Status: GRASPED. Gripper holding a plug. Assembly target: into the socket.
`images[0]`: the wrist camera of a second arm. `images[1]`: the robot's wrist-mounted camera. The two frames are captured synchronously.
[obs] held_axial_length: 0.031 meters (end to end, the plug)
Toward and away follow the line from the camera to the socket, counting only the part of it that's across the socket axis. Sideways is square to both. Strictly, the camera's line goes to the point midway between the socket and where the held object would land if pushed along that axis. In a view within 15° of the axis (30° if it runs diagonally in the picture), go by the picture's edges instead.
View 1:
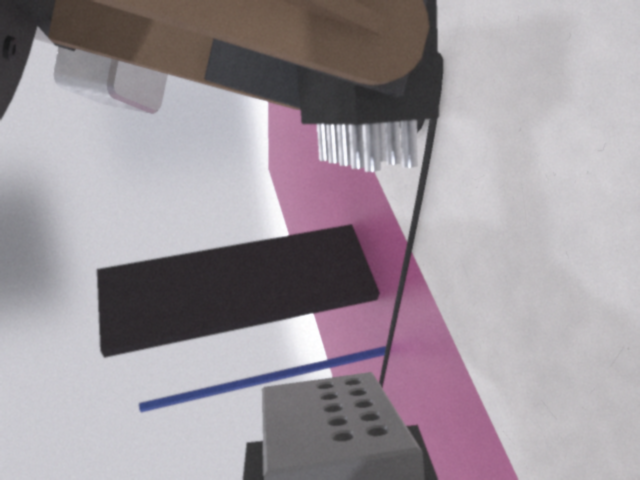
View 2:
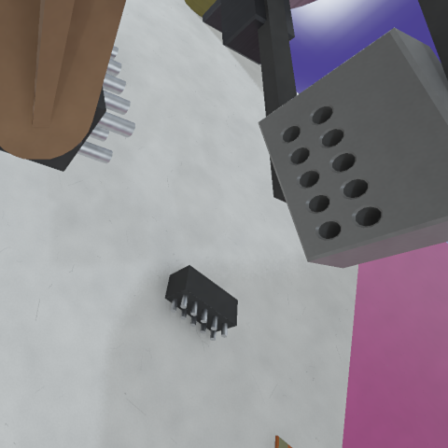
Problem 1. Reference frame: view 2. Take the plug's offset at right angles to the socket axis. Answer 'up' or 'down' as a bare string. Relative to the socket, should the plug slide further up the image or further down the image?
down
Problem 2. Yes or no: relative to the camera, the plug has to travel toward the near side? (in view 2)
Yes
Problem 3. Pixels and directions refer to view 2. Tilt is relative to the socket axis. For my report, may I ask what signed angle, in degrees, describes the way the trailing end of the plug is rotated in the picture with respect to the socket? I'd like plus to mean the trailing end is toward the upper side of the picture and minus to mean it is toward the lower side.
+4°
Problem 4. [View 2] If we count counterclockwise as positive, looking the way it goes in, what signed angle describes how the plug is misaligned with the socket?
9°
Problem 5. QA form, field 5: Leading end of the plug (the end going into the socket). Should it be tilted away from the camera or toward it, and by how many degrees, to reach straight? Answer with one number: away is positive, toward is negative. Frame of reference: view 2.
6°
